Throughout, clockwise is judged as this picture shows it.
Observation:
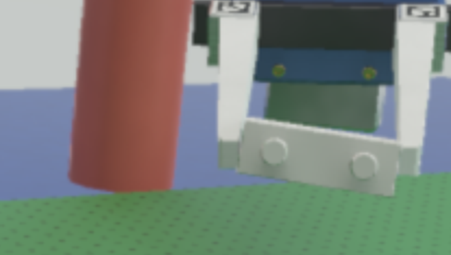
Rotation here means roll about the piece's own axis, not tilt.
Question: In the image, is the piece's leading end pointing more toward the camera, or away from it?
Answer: Toward

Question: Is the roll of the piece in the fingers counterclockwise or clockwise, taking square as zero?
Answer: Clockwise

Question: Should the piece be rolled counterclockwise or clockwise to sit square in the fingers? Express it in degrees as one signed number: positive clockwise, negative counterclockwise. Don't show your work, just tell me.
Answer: -7
